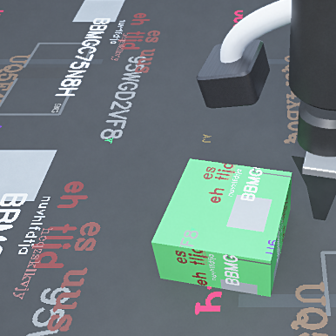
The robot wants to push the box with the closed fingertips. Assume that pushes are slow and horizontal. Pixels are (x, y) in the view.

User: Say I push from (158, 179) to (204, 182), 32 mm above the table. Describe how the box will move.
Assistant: It slides, and turns clockwise by about 15° (seen from above).

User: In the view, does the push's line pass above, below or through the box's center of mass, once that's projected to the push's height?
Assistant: Above it

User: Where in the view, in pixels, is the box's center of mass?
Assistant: (227, 223)
